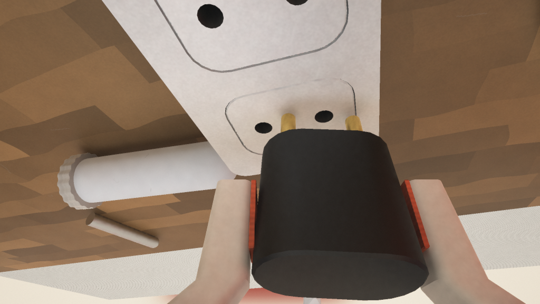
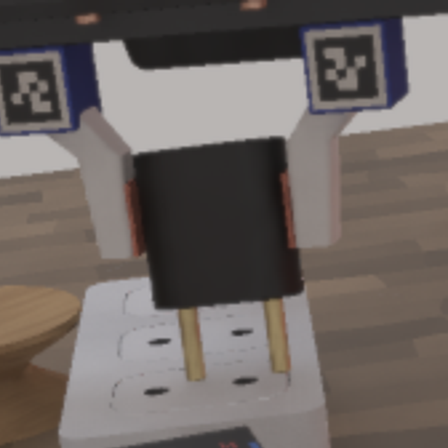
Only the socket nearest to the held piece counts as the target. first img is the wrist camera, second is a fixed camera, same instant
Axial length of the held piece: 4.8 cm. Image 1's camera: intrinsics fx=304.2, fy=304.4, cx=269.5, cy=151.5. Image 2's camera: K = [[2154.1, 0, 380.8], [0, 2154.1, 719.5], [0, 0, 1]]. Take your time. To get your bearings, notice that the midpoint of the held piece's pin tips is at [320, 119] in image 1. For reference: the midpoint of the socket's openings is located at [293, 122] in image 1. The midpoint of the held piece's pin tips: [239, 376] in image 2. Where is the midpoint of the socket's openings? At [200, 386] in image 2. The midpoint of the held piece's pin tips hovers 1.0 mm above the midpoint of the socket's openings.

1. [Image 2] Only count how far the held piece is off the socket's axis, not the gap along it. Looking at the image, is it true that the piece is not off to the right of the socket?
No

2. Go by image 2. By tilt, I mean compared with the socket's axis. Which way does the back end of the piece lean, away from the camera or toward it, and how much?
Away from the camera, 11 degrees.

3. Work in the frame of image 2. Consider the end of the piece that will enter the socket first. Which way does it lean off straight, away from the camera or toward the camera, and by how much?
Toward the camera, 11°

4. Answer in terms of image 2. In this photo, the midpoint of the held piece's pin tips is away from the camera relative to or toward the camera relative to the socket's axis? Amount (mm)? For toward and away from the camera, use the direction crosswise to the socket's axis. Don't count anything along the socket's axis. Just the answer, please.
0 mm

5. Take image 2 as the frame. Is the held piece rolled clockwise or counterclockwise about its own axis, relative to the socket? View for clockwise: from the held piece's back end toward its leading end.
clockwise

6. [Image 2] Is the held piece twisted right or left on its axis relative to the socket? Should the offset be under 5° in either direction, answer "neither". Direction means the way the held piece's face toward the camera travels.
left

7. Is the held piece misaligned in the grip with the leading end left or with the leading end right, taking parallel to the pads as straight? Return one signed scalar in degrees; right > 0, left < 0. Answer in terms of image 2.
3

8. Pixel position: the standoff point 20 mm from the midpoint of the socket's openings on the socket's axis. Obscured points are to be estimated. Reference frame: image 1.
[296, 179]

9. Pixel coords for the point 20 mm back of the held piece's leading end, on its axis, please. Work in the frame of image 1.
[325, 168]

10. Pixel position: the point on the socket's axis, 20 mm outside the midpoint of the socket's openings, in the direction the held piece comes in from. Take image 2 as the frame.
[187, 294]

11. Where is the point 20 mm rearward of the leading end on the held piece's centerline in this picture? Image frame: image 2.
[226, 281]

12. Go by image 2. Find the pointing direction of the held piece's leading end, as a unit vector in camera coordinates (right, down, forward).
[0.11, 0.96, 0.25]

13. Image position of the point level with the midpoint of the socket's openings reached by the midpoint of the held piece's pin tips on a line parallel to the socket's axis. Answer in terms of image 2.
[239, 381]

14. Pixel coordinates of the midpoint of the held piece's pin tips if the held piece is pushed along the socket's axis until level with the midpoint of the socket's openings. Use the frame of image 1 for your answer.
[319, 116]

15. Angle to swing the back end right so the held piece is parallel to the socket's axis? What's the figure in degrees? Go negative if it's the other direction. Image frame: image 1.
1
